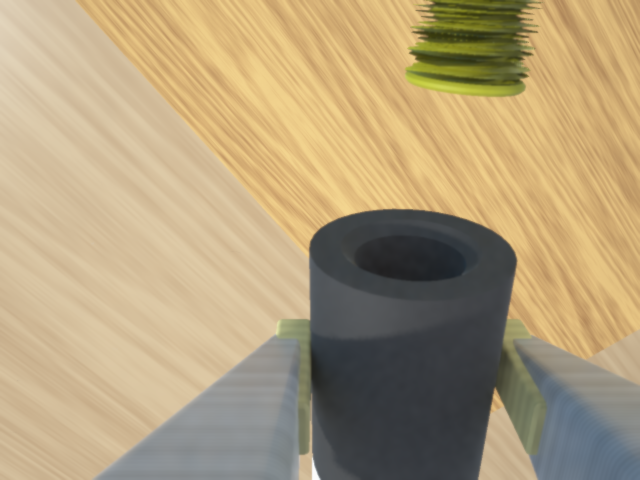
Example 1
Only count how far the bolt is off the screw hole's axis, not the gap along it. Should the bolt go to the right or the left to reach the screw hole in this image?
The left
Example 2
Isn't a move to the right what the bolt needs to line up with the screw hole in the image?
No
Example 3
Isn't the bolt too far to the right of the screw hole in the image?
Yes
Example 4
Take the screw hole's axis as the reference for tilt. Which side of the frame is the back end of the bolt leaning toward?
Right
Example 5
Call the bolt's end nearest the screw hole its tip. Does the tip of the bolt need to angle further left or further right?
Further right
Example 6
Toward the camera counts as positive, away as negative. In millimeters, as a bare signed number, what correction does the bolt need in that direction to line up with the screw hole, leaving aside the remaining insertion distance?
2.1
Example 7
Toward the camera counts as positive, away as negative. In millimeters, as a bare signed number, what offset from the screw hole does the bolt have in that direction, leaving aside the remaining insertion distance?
-2.1
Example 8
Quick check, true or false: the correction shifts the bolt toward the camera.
True
